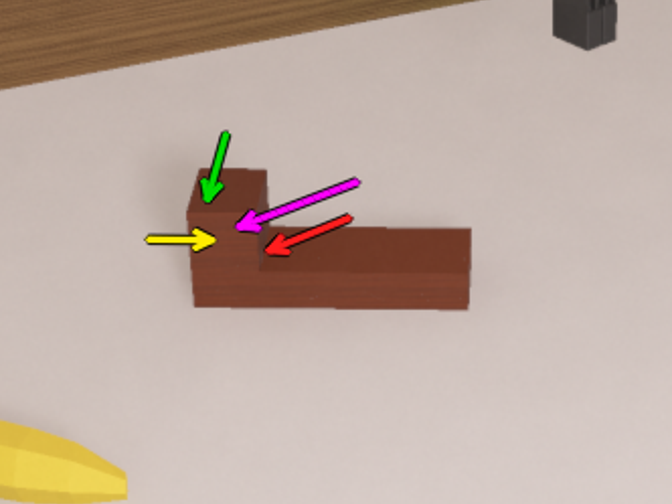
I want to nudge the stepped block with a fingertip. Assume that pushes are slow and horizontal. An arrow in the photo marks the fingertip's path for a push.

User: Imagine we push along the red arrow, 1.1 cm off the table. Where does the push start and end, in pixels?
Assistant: From [348, 218] to [269, 250]

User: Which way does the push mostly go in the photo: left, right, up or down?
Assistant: left

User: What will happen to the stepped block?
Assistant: It slides, and turns counterclockwise by about 15° (seen from above).
